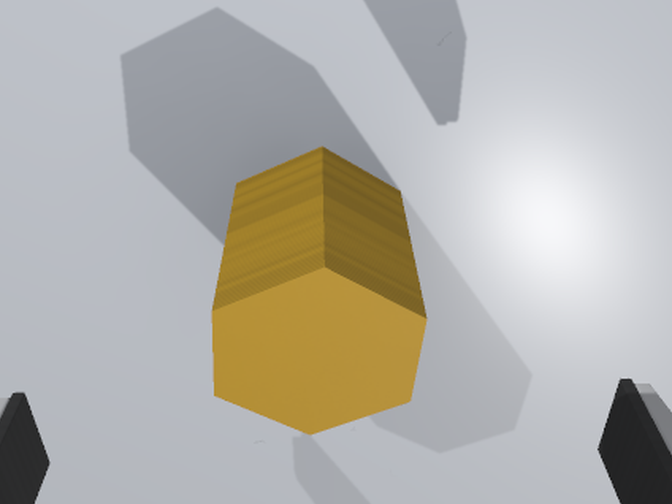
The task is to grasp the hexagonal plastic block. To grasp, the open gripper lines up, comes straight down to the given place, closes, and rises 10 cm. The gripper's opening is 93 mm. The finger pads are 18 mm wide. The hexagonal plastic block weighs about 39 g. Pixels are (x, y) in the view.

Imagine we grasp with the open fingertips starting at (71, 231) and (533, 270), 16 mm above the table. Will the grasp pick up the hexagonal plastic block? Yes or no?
Yes
